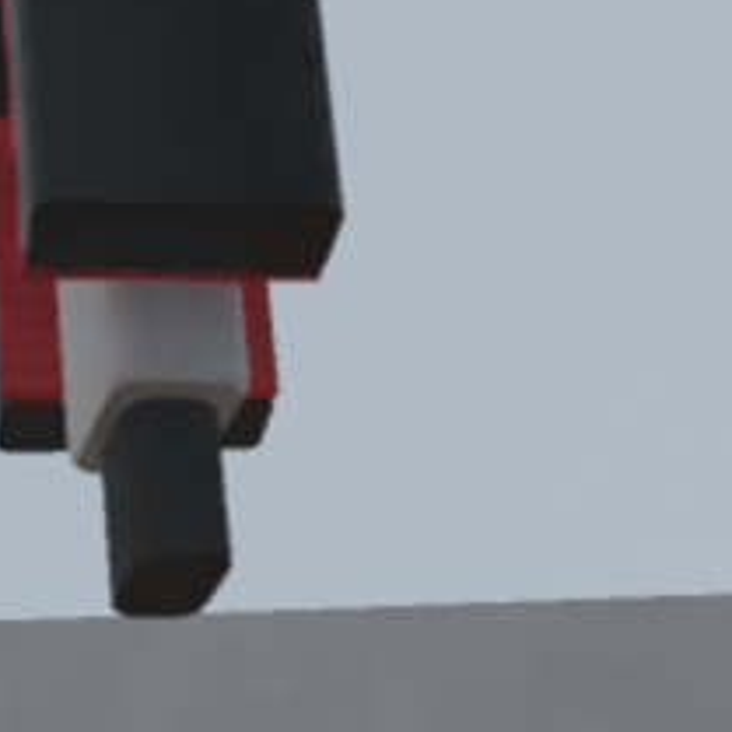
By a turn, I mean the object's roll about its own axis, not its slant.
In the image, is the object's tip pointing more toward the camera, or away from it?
toward
